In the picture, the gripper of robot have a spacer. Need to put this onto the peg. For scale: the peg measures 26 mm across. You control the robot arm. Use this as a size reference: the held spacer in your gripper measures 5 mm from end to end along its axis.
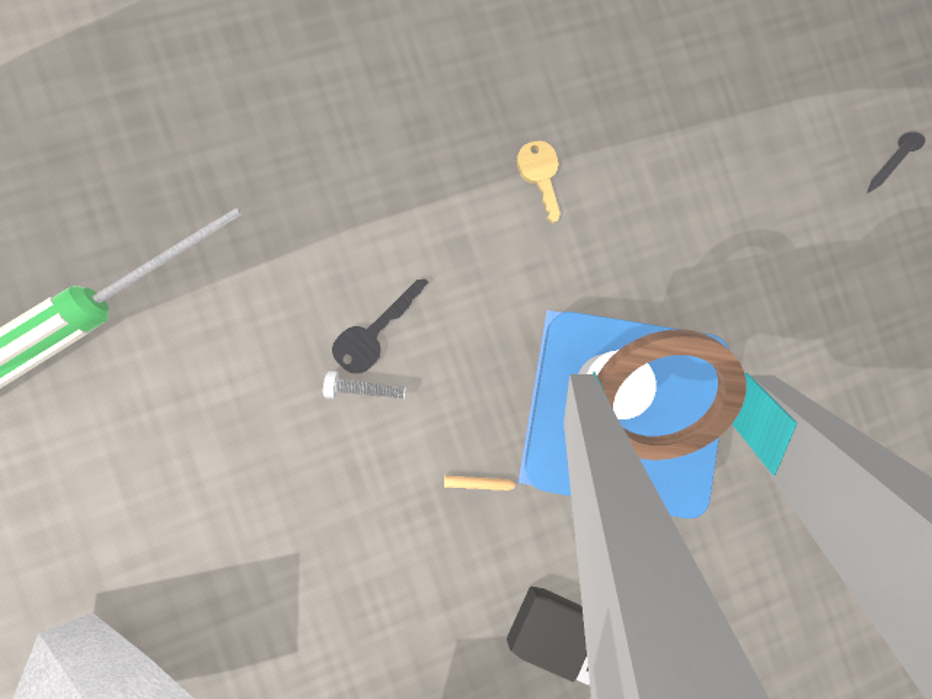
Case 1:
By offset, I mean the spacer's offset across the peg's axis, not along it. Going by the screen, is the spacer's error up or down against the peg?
The error is down on the screen.
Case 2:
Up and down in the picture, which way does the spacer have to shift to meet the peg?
Up
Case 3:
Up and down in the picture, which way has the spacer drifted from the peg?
Down
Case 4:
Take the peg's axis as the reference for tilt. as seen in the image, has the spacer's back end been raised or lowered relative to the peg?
it's been lowered.
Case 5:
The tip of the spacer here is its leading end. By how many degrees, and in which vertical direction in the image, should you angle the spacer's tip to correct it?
32° down
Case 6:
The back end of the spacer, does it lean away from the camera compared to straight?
Yes
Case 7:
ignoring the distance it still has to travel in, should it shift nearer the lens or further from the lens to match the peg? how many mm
nearer the lens, 3.8 mm
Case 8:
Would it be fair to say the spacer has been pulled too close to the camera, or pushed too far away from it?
pushed
